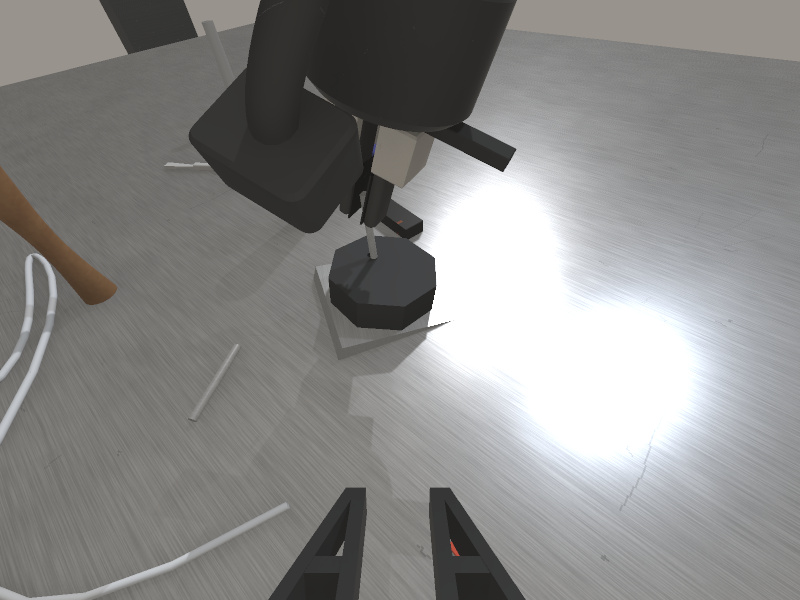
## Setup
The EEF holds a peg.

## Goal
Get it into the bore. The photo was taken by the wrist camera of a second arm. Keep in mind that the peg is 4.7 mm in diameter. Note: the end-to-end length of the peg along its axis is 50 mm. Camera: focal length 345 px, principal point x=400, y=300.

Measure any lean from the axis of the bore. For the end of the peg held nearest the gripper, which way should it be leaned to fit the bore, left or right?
right
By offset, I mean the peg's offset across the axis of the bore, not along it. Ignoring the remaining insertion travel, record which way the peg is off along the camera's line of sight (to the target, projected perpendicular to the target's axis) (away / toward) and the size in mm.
Toward, 2.6 mm
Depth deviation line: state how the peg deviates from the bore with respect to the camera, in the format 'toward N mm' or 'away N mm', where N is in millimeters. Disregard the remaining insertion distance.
toward 2.6 mm
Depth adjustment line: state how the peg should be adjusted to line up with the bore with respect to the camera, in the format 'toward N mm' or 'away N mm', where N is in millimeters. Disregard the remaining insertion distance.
away 2.6 mm
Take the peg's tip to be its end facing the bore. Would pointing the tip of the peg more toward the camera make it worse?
No
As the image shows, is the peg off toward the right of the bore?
Yes
